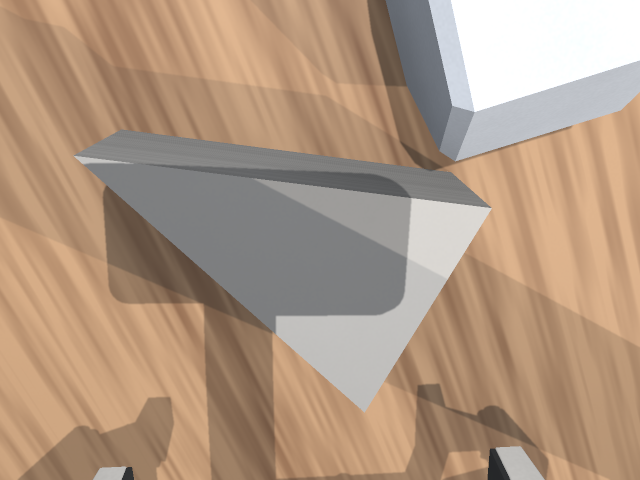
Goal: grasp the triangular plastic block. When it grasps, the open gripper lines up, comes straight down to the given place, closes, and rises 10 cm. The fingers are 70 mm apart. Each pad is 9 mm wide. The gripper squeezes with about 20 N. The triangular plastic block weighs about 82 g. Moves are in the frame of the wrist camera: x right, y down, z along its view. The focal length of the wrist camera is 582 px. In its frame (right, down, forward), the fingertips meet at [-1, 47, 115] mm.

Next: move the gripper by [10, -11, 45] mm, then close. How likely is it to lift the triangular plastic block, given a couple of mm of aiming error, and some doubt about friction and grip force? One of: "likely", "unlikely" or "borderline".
borderline

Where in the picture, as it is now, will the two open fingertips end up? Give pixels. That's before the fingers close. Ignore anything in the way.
[223, 375] and [476, 363]

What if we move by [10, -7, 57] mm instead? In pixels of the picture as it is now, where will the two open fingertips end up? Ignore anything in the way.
[229, 380] and [464, 369]

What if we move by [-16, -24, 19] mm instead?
[92, 344] and [396, 330]

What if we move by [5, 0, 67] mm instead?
[220, 394] and [442, 383]

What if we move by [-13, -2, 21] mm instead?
[109, 437] and [408, 422]
